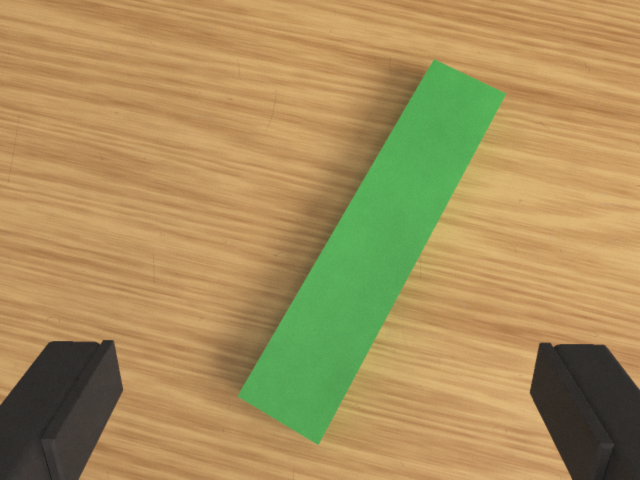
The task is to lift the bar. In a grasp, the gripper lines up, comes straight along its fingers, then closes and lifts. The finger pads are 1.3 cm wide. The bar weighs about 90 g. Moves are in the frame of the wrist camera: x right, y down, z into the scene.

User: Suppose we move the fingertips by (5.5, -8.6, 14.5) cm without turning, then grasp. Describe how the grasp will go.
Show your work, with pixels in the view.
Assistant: Open fingertips: (352, 108) and (532, 108)
Their height above the table: 1.0 cm
Way in: clear.
The fingers overlap it by 1.2 cm from their tips.
Width at the pads: 4.9 cm
Once gripped, the pads press on it about 30° from head-on.
Weight: about 90 g
Center of mass: (379, 239)
That's more twist than the pads can resist.
Answer: It swings in the fingers, since they grip too far from its center of mass.

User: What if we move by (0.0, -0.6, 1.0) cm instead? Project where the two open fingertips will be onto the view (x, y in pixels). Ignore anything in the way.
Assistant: (136, 326) and (515, 328)

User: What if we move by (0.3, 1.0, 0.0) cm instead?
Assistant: (135, 415) and (549, 418)

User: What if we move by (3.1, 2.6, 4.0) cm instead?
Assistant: (286, 426) and (592, 429)
